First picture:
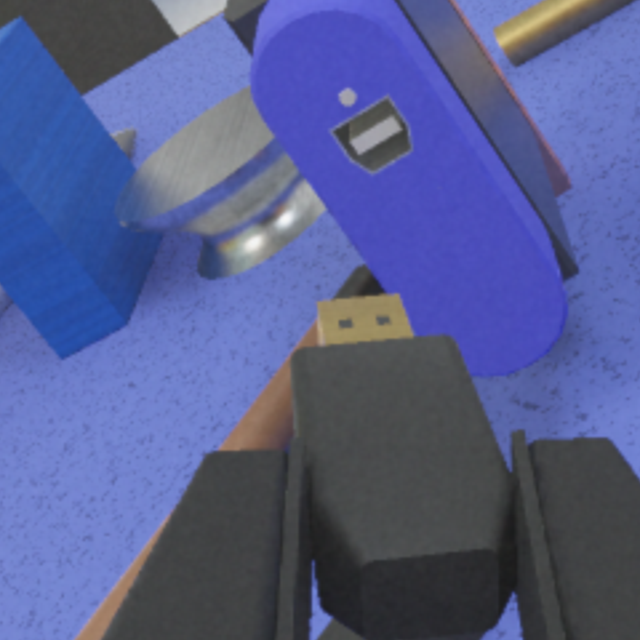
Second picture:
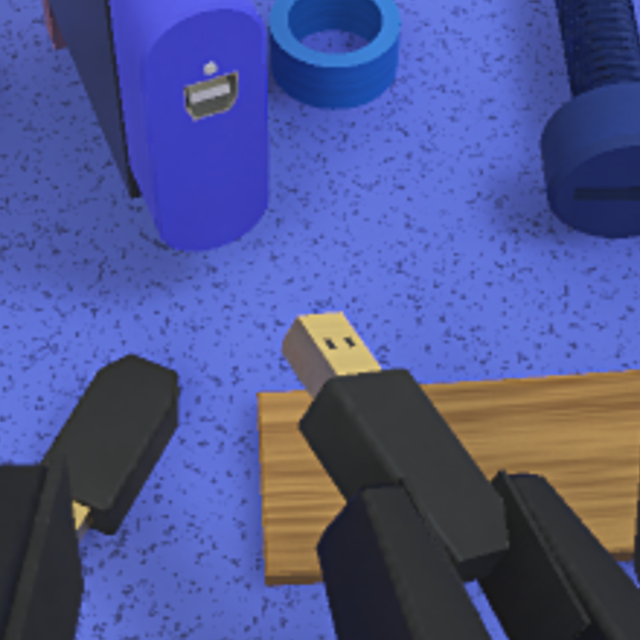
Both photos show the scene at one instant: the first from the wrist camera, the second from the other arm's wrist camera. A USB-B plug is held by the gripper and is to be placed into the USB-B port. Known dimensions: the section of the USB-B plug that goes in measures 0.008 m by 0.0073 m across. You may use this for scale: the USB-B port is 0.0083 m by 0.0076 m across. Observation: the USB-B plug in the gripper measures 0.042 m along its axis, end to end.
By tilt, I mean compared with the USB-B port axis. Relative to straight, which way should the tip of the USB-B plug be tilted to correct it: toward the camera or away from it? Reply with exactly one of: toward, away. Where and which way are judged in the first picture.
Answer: toward
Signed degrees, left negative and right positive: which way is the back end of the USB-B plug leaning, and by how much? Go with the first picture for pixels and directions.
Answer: +6°
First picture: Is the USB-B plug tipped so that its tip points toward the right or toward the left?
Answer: Its tip points toward the left.
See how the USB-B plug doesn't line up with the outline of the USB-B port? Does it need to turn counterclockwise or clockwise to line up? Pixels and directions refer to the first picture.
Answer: counterclockwise
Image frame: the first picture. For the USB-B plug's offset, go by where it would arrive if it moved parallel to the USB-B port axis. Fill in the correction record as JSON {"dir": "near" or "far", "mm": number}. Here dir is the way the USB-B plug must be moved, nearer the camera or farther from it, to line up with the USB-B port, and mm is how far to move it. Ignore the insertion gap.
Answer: {"dir": "near", "mm": 0.9}
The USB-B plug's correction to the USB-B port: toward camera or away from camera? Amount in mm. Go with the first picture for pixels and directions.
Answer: Toward camera, 0.9 mm.
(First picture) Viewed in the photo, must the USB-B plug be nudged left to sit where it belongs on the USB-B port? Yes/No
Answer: No
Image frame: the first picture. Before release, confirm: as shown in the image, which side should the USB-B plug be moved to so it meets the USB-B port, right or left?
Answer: Right
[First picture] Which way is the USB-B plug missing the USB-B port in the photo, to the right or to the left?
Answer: It's missing it to the left.
